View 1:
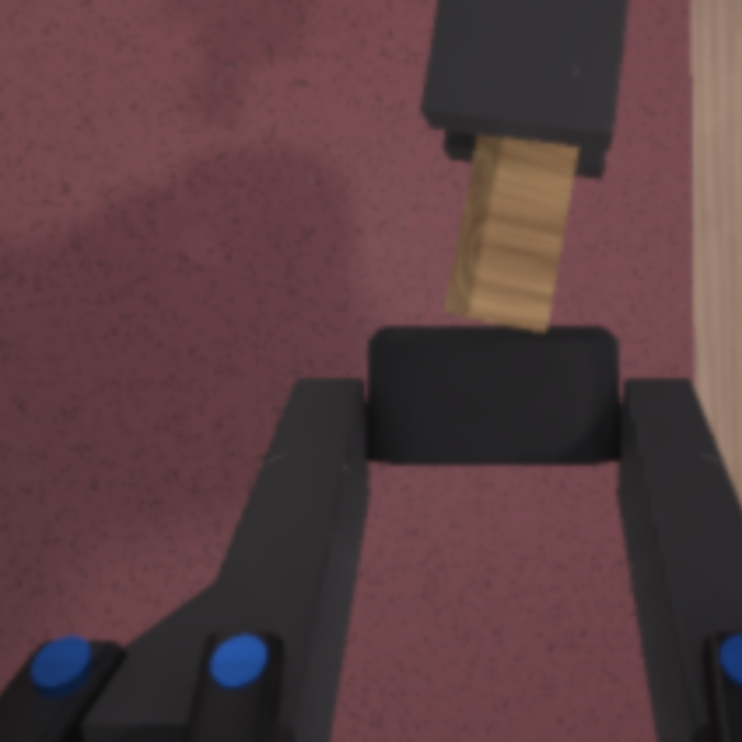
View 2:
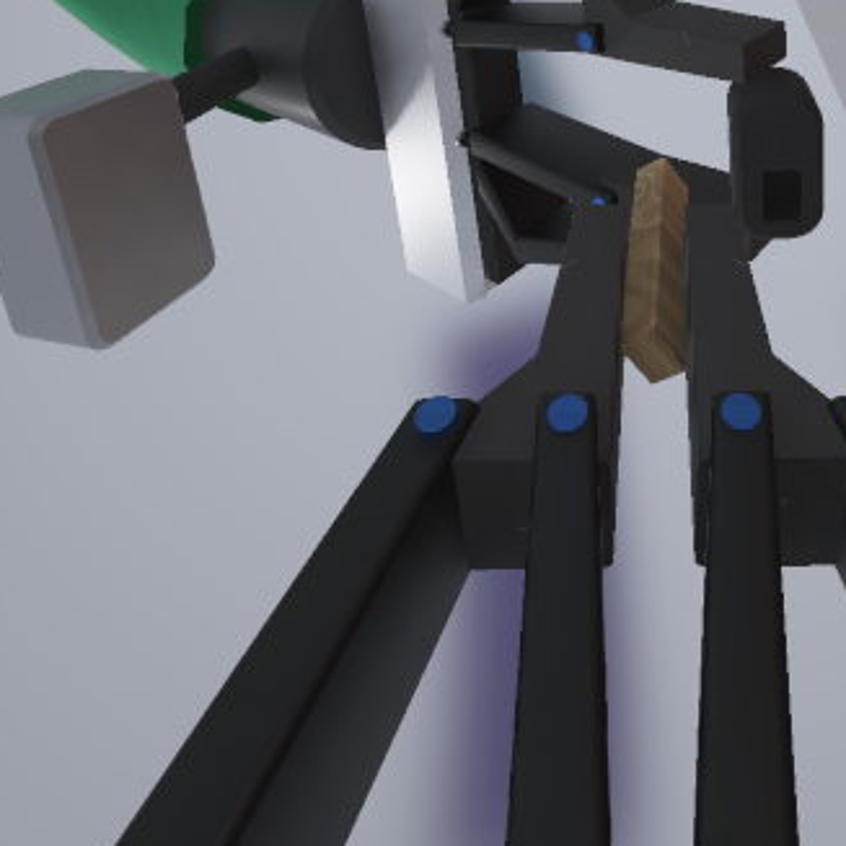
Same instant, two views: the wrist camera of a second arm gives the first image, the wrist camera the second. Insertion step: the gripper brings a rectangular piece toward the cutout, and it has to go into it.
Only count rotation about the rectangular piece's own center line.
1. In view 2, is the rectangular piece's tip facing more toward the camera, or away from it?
Away
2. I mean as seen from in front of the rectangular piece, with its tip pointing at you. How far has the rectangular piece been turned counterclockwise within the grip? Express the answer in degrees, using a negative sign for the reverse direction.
-32
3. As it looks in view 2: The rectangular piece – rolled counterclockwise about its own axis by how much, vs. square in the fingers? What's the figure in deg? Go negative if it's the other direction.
+32
